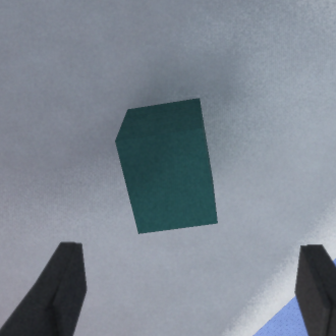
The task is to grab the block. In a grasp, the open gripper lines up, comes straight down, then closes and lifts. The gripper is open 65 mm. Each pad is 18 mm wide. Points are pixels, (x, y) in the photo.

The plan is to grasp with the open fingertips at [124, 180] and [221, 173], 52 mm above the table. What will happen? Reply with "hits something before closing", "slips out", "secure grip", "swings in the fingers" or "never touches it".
secure grip
